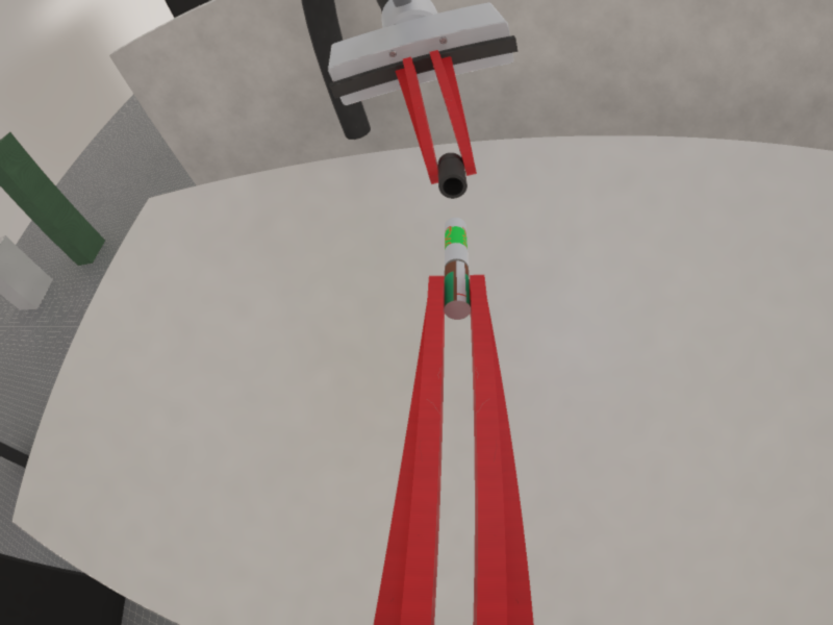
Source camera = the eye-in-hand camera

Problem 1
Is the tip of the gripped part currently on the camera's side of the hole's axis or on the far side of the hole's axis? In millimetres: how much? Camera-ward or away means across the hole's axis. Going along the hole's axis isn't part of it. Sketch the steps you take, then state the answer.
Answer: Tip at [455, 226], hole at [452, 186]
Gap along the axis ≈ 20.2 mm
Pushed straight in, it lands at [453, 201]
Its miss has a component of 14.4 px away from the camera
Scale that way ≈ 2.05 px/mm
Offset = 14.4 / 2.05 = 7.0 mm
So: Far side, 7.0 mm

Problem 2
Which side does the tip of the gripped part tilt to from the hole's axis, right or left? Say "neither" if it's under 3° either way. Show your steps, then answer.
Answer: Tip at [455, 226]
30 mm back along its center line: [456, 275]
If it were straight, that would be at [458, 274]
The difference has a component of 2.3 px left
At about 2.96 px/mm, that's 2.3 / 2.96 = 0.8 mm
Its rear end leans asin(0.8 / 30) = 2° that way, so its tip points right
So: neither

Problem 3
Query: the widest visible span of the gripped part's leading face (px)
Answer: 21 px

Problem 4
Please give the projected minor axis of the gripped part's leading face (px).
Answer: 18 px

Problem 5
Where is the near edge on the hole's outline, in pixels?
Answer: [452, 177]

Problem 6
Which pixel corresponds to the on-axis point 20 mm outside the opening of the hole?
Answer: [455, 210]

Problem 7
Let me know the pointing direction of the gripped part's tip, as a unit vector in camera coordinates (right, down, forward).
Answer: [0.07, -0.70, 0.71]
